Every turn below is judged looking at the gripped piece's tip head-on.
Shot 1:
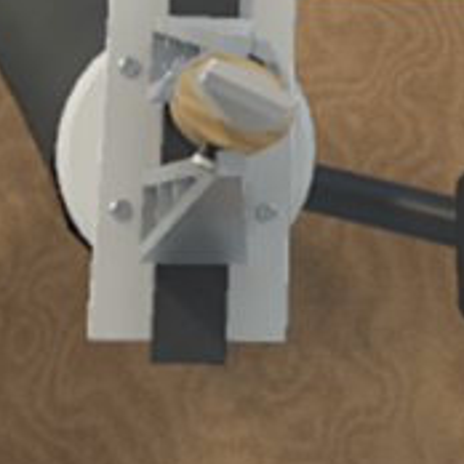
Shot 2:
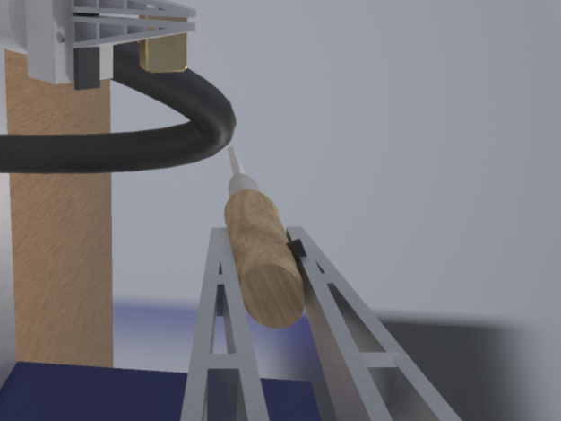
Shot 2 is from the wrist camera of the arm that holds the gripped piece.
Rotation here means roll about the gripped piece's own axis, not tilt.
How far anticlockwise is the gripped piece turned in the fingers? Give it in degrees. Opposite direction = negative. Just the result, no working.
-22.9

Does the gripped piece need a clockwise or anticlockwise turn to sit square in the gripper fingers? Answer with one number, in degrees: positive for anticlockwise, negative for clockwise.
22.9
